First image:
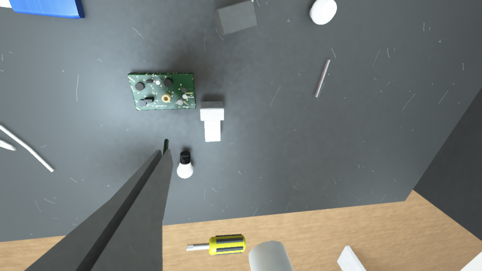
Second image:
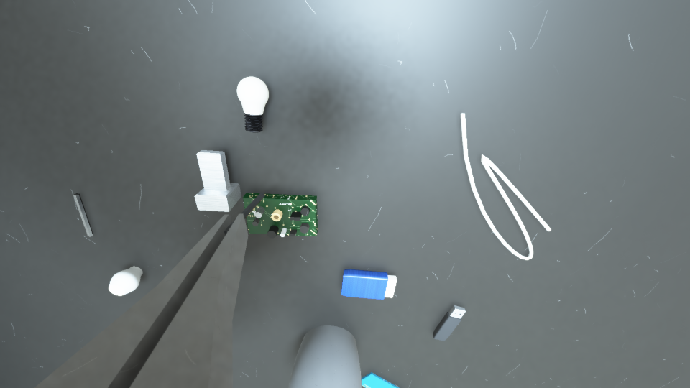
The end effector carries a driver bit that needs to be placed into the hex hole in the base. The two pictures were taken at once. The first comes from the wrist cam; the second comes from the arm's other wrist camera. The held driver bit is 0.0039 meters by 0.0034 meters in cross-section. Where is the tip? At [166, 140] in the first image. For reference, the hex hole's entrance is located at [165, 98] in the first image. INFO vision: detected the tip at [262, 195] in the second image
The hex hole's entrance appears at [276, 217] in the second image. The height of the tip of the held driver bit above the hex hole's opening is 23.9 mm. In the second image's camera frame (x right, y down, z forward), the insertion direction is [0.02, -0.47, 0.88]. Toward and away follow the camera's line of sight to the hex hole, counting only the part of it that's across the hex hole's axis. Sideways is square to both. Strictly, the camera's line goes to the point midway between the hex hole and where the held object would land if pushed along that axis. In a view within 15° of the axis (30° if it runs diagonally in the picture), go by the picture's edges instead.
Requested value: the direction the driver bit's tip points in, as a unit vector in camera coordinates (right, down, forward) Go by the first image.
[-0.31, -0.46, 0.83]

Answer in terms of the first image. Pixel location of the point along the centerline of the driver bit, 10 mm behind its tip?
[166, 145]

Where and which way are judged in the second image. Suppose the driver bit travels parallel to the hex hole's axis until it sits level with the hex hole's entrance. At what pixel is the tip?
[272, 179]

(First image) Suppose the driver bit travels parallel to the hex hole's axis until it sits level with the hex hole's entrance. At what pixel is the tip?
[170, 129]

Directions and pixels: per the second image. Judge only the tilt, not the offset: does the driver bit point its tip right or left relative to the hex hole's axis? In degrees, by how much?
6 degrees right

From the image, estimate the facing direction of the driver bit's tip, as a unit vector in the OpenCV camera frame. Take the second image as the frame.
[0.14, -0.46, 0.88]

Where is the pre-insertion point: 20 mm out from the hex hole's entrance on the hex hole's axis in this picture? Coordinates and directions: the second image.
[268, 232]

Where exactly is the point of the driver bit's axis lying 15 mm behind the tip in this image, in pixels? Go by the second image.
[251, 206]

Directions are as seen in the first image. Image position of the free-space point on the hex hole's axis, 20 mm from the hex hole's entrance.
[161, 105]

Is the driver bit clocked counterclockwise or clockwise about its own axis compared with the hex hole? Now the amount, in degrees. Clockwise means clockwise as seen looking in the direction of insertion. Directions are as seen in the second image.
Hard to tell from this view: probably between 38 degrees clockwise and 19 degrees counterclockwise. I'd look again from closer, or from another side.

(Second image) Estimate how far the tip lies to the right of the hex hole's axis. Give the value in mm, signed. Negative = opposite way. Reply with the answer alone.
-15.9

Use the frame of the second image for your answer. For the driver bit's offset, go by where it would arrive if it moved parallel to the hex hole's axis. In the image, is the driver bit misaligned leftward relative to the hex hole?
Yes

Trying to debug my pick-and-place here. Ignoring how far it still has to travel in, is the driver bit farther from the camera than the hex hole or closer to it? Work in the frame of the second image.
Closer

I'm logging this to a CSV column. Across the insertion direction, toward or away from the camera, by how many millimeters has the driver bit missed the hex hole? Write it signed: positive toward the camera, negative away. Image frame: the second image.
28.8

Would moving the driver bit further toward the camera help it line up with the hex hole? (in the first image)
Yes

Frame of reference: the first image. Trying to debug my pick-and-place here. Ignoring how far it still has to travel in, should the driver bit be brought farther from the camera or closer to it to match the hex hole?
Closer
